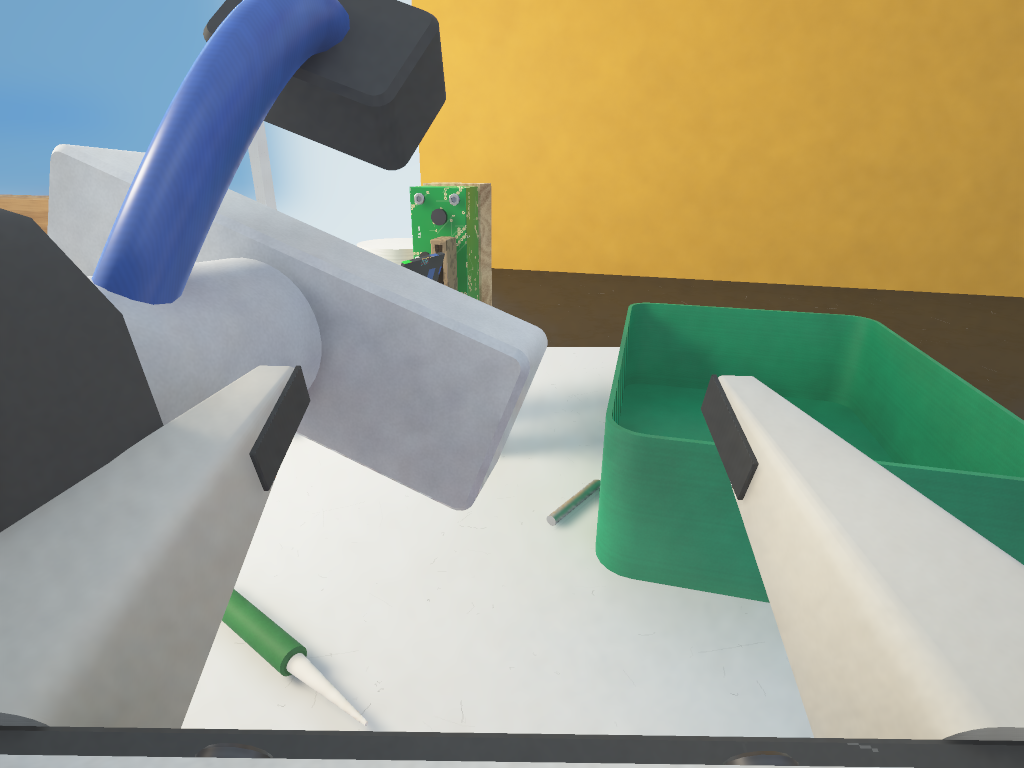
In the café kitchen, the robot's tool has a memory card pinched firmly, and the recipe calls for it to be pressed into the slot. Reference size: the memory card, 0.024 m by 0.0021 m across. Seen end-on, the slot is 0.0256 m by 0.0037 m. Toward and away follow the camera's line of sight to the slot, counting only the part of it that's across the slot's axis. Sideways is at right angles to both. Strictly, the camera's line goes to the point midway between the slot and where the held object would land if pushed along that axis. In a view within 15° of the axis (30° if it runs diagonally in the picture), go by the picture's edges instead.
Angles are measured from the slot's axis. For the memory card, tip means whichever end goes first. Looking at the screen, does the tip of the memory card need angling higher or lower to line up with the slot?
Higher
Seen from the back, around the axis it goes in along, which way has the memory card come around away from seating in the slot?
Clockwise
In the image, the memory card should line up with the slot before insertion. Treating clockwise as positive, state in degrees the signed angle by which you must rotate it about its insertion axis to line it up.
-20°
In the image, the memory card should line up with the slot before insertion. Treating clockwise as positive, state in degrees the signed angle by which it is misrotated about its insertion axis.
+20°
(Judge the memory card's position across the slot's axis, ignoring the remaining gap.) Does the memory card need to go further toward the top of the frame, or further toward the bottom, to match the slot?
Further toward the top
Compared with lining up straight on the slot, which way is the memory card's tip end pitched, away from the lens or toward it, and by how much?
Toward the lens, 10°
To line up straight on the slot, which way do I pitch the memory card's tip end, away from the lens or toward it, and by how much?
Away from the lens, 10°
